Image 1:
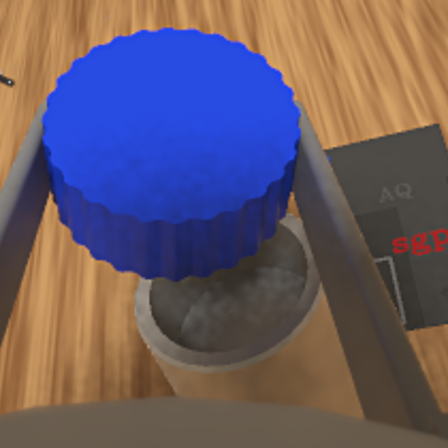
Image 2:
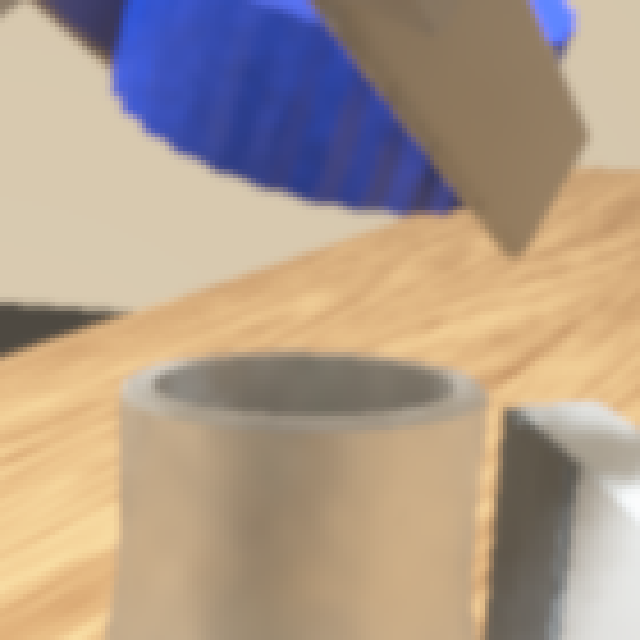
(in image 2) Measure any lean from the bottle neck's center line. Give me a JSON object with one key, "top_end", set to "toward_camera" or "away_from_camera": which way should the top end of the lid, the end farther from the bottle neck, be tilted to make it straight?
{"top_end": "away_from_camera"}
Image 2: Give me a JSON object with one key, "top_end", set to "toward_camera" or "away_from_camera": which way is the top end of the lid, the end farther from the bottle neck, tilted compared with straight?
{"top_end": "toward_camera"}
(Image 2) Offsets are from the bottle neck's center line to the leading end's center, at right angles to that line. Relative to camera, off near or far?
Far
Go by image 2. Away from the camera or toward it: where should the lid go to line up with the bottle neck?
Toward it
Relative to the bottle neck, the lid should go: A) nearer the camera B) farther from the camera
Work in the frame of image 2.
A
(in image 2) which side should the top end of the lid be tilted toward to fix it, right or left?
left
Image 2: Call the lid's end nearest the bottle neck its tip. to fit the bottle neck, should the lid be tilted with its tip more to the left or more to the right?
right
